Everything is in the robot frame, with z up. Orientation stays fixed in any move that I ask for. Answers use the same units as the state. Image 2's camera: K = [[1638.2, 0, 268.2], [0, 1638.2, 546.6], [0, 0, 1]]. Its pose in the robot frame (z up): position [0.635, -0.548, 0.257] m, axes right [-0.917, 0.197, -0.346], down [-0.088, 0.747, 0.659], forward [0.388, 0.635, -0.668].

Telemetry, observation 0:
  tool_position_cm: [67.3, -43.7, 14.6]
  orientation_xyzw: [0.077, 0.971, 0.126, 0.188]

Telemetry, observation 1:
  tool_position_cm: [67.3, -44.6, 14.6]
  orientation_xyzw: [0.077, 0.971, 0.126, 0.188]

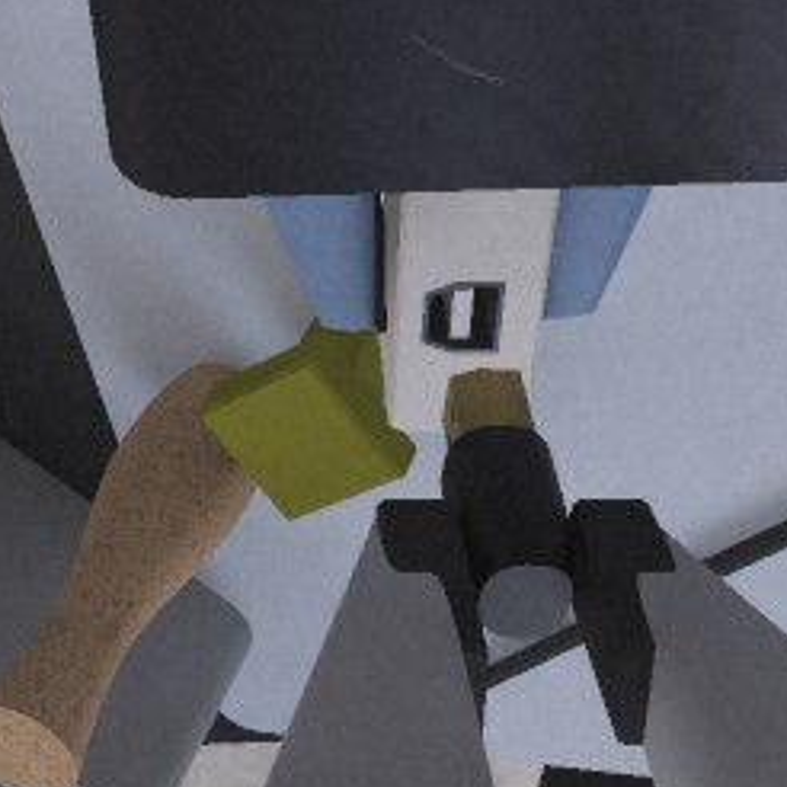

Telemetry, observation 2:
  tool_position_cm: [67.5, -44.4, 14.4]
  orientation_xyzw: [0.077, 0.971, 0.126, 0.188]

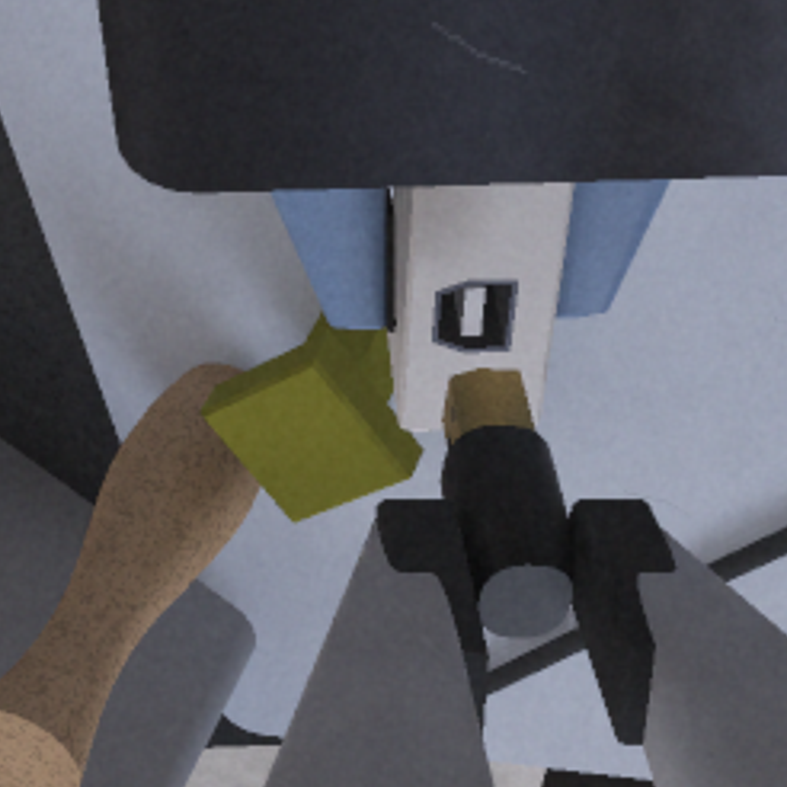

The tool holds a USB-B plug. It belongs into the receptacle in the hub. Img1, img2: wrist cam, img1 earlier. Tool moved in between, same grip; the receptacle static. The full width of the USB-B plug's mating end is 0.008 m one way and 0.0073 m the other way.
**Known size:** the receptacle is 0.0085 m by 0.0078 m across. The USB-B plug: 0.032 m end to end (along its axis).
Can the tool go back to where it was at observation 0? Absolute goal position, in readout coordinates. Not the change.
[67.3, -43.7, 14.6]
